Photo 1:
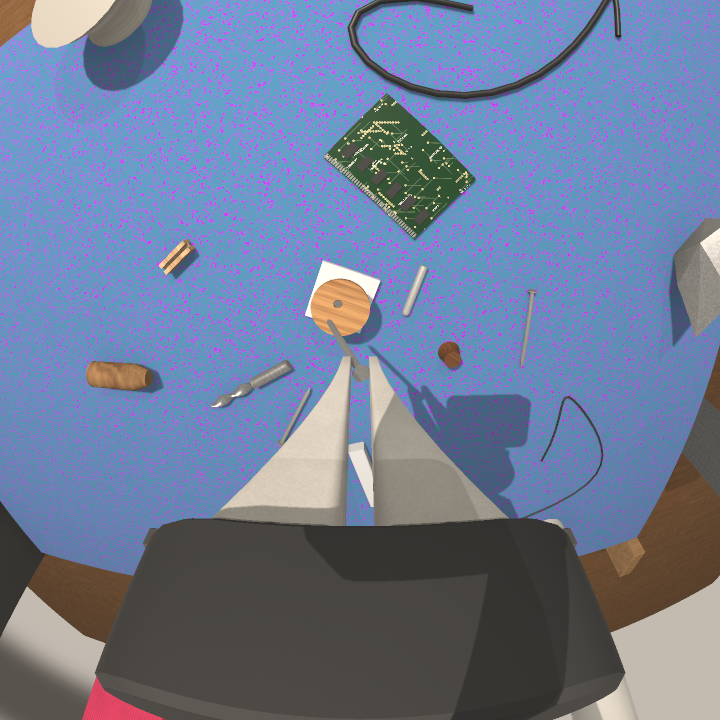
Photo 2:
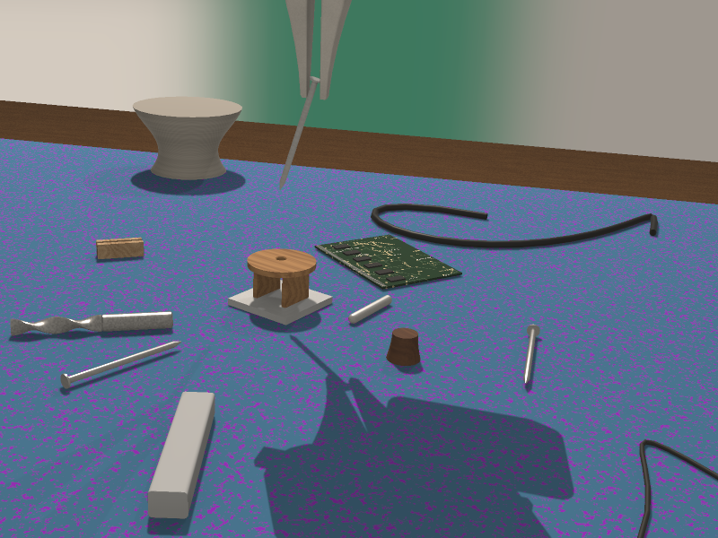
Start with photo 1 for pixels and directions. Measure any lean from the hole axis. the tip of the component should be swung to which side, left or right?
right
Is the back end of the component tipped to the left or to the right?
right
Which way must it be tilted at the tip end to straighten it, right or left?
right
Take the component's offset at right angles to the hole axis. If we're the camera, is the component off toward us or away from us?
toward us
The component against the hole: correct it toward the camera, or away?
away
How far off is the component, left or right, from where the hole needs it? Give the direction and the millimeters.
4.5 mm left
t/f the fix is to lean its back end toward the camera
false
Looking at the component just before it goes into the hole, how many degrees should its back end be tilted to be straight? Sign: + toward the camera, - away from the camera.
-4°
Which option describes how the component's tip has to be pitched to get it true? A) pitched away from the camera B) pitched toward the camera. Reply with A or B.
B
